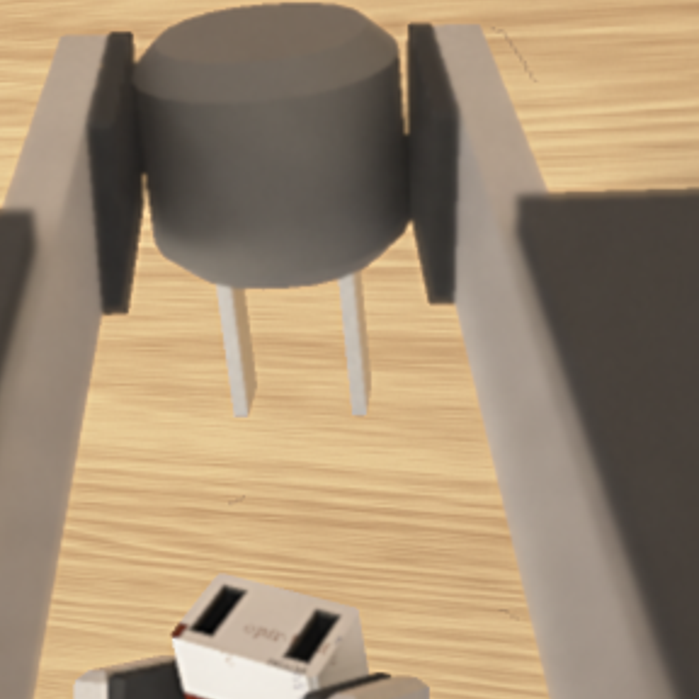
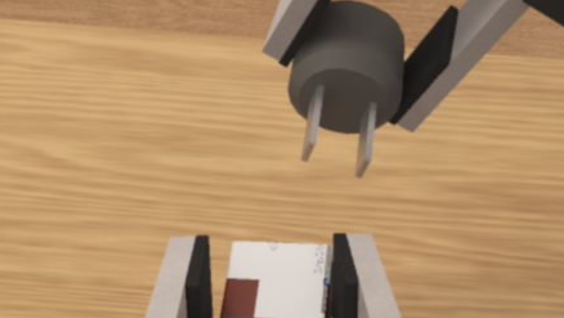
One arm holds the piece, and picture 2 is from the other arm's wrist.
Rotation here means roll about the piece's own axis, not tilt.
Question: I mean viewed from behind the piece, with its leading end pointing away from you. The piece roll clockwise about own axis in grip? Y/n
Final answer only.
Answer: Yes
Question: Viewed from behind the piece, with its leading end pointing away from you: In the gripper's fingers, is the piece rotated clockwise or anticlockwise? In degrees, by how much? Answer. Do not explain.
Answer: 9.1° clockwise
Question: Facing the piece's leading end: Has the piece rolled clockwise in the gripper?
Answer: No
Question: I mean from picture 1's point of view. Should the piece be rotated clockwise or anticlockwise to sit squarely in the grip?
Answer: Anticlockwise
